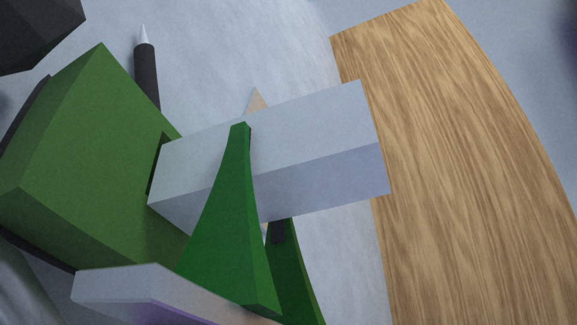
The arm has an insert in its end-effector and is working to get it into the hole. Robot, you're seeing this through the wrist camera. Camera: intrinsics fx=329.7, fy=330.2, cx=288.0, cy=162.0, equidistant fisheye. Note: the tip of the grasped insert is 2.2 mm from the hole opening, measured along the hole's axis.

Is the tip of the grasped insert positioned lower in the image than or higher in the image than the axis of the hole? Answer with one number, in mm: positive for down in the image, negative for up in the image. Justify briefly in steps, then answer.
Leading end at (176, 191), hole at (177, 181)
Gap along the axis ≈ 2.2 mm
Pushed straight in, it lands at (172, 192)
Its miss has a component of 9.5 px down in the image
Scale that way ≈ 2.33 px/mm
Offset = 9.5 / 2.33 = 4.1 mm
Final answer: 4.1
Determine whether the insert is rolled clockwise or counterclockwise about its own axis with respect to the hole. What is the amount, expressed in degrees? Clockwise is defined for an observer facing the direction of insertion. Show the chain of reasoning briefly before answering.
Across its leading end, its midline runs from (170, 222) to (181, 164)
Matched to the hole, that would run from (170, 222) to (181, 164)
So it's rolled about 0°
Final answer: 0 degrees
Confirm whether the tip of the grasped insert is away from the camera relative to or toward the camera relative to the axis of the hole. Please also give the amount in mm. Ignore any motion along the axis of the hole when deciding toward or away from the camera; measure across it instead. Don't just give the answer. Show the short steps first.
Leading end at (176, 191), hole at (177, 181)
Gap along the axis ≈ 2.2 mm
Pushed straight in, it lands at (172, 192)
Its miss has a component of 7.8 px toward the camera
Scale that way ≈ 1.32 px/mm
Offset = 7.8 / 1.32 = 5.9 mm
Final answer: Toward, 5.9 mm
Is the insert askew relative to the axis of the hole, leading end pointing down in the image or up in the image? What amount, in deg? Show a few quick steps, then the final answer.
Leading end at (176, 191)
50 mm back along its center line: (287, 161)
If it were straight, that would be at (287, 162)
The difference has a component of 1.1 px up in the image
At about 2.78 px/mm, that's 1.1 / 2.78 = 0.4 mm
Its back end leans asin(0.4 / 50) = 0° that way
Final answer: 0 degrees
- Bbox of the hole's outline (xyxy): [145, 130, 202, 231]
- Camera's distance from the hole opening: 14.7 cm
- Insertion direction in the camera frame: [-0.93, 0.25, 0.26]
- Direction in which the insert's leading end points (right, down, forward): [-0.93, 0.25, 0.27]
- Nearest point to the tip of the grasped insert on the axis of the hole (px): (181, 180)
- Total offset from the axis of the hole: 7.2 mm
